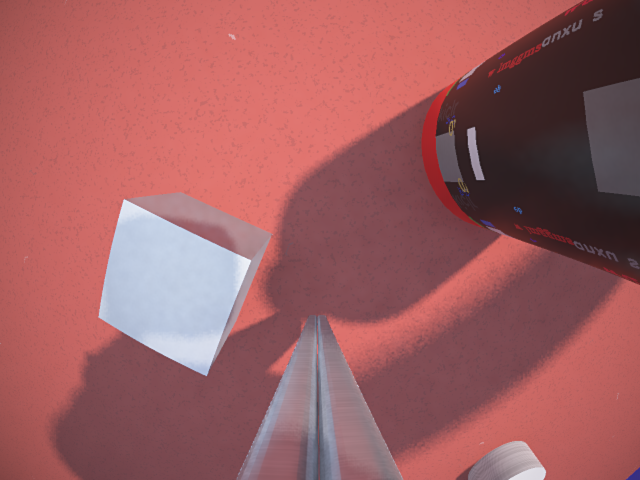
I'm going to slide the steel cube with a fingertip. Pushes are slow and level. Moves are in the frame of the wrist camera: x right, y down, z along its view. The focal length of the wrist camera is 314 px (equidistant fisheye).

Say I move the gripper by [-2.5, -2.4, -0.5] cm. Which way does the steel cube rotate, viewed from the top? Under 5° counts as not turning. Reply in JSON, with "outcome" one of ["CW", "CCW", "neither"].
{"outcome": "CCW"}

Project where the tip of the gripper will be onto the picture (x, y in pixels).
[237, 258]

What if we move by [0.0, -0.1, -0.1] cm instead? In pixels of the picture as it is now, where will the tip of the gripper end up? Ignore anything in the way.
[317, 329]
